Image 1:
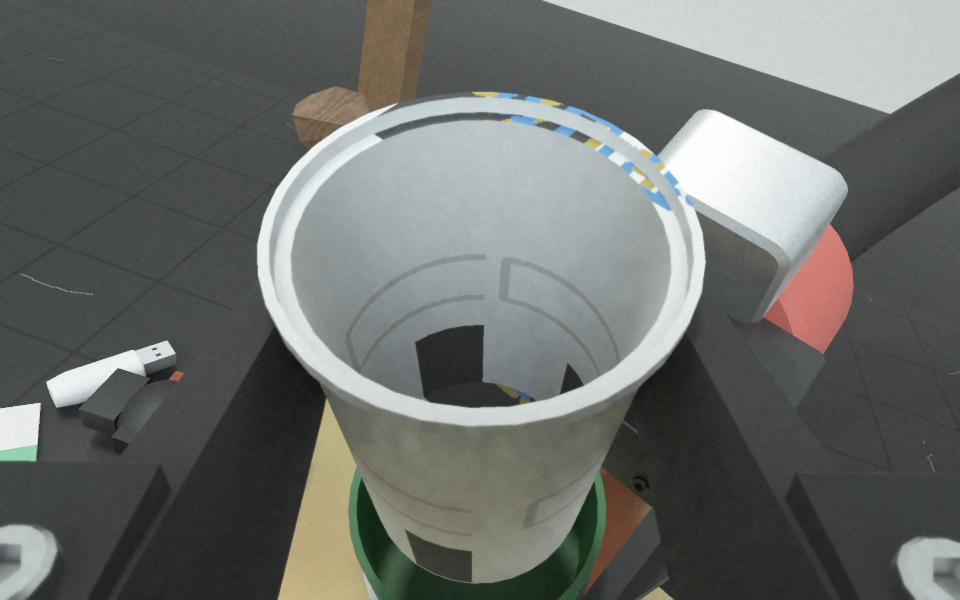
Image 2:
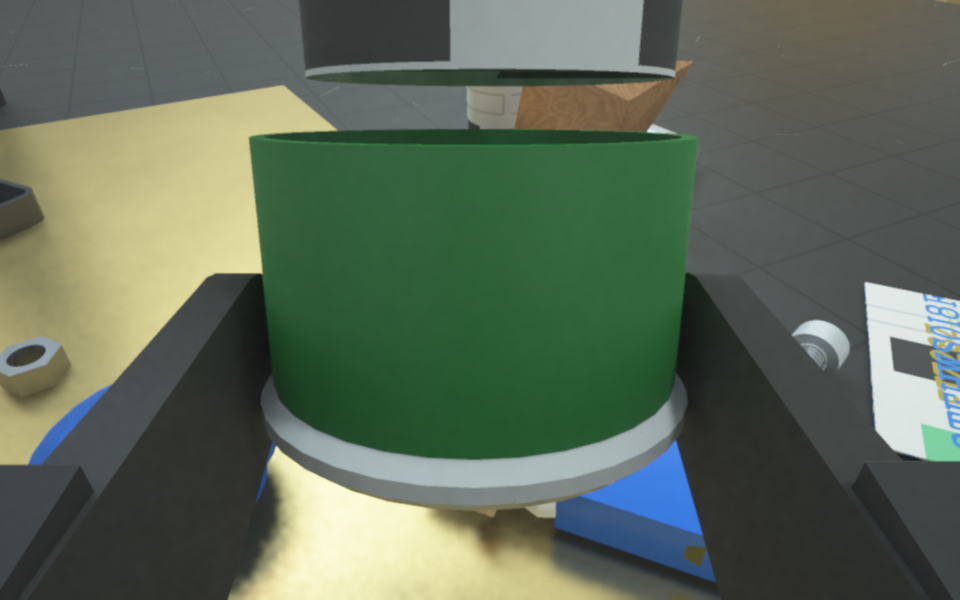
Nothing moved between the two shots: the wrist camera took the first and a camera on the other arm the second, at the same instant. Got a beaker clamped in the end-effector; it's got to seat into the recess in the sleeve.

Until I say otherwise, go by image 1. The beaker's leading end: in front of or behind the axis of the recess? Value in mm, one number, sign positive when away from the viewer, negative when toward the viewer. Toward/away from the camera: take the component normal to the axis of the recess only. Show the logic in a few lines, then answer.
Image 1: tip at (478, 471), recess at (477, 496)
Image 2: tip at (489, 79), recess at (474, 134)
Let g be the gap along the axis, d the offset away from image 1's camera, and s the offset to the right in image 1
s ≈ 0.1 mm
In image 1 it looks 4.1 mm out along the axis: 0.33 g + 0.94 d = 4.1
In image 2 it looks 5.4 mm out along the axis: 1.0 g - 0.03 d - 0.02 s = 5.4
Solving: g = 5.5 mm, d = 2.4 mm
Answer: +2.4
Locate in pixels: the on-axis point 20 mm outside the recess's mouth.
(477, 450)
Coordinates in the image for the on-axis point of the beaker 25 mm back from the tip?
(479, 404)
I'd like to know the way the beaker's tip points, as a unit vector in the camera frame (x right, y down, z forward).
[-0.01, 0.60, 0.80]
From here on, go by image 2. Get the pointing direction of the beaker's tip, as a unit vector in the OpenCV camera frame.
[0.00, 0.96, 0.29]
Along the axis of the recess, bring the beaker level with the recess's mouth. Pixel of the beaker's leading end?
(489, 135)
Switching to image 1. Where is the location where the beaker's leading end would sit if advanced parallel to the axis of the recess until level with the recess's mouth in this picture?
(477, 483)
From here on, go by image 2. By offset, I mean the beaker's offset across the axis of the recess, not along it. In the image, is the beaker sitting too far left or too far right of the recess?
Right
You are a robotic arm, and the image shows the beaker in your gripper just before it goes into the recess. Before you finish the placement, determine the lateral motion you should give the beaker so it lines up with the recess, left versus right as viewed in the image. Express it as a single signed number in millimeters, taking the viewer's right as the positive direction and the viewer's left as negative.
-1.6 mm
